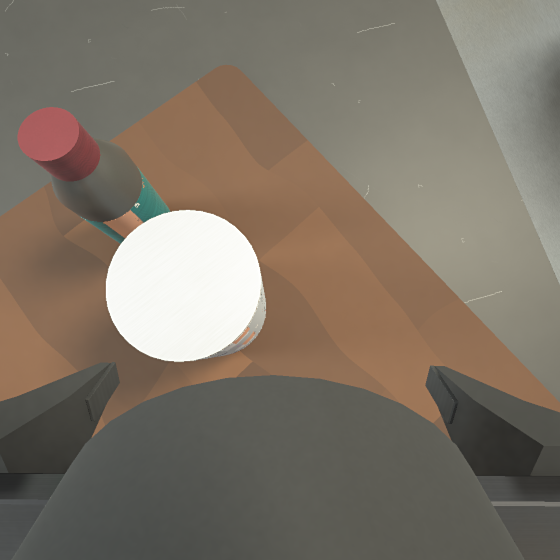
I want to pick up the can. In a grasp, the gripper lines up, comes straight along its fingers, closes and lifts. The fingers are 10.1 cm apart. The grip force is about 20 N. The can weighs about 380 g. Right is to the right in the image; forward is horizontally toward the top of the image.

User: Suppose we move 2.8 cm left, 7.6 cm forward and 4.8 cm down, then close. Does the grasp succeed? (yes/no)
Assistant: no

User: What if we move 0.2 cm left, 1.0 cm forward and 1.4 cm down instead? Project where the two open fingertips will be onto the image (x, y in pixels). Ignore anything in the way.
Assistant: (132, 341) and (403, 344)

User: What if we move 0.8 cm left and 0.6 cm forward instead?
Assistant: (95, 353) and (401, 356)

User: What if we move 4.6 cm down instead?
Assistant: (164, 364) and (382, 367)

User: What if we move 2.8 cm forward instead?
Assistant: (126, 288) and (420, 292)

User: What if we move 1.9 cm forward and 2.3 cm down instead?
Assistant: (149, 319) and (397, 322)

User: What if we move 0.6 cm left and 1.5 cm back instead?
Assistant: (94, 421) and (412, 423)

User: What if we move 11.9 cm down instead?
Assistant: (199, 359) and (348, 360)
